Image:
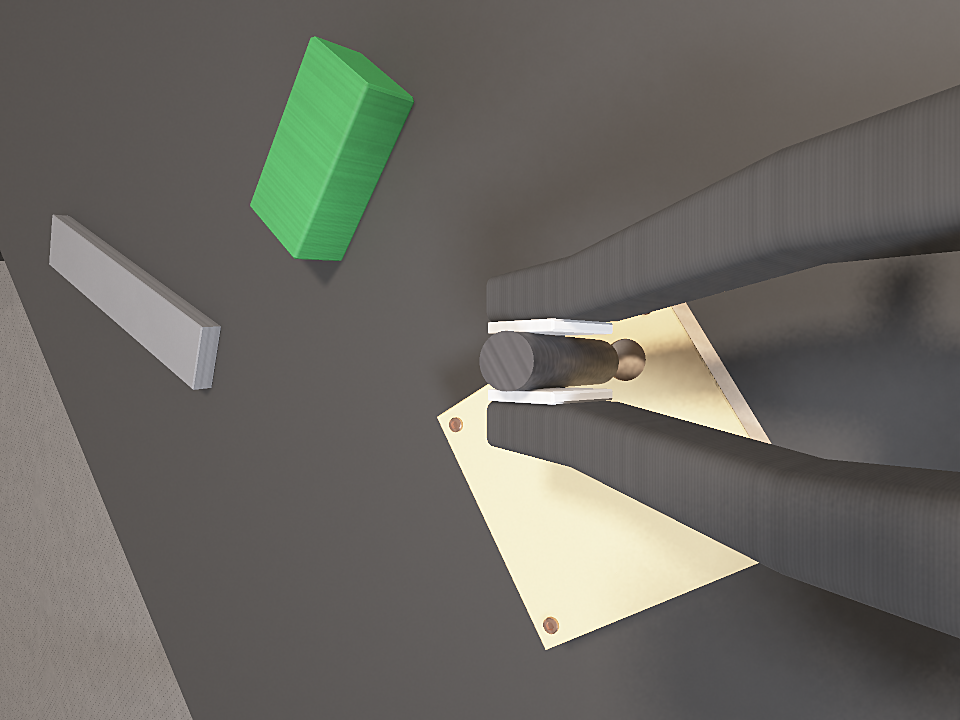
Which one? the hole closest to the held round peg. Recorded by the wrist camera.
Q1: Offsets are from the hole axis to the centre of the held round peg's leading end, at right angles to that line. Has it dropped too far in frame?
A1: Yes
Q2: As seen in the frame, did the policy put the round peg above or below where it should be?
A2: Below
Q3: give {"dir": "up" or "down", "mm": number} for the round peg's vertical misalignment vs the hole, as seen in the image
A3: {"dir": "down", "mm": 1.0}
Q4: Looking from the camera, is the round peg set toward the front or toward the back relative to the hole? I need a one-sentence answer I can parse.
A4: It is set toward the back.
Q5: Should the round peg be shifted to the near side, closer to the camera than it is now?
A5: Yes
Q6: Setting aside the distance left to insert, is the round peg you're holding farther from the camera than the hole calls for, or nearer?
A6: Farther
